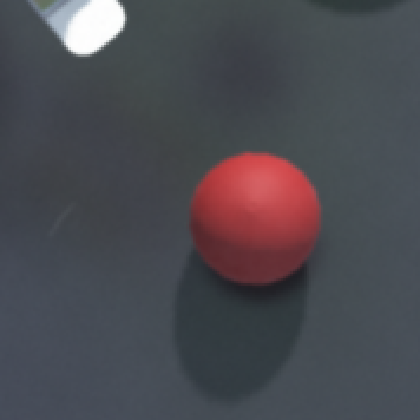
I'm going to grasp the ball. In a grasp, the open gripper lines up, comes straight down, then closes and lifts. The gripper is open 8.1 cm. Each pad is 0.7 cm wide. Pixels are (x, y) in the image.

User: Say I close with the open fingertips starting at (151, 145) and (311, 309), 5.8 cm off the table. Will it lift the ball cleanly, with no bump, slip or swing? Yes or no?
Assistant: No
